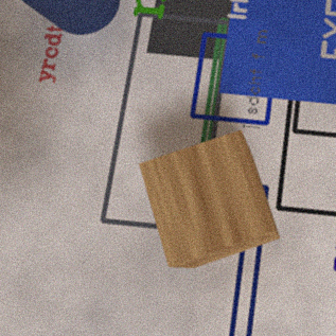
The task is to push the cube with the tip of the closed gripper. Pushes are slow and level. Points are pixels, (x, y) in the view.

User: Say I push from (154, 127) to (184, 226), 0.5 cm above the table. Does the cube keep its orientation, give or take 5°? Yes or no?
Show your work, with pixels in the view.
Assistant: In the view, it goes mostly down.
The center of mass is at (215, 204). Projected to the push's height, it's at (222, 209).
The push's line passes left of the center of mass.
Pushing down, left of the center of mass, turns it counterclockwise.
Answer: No
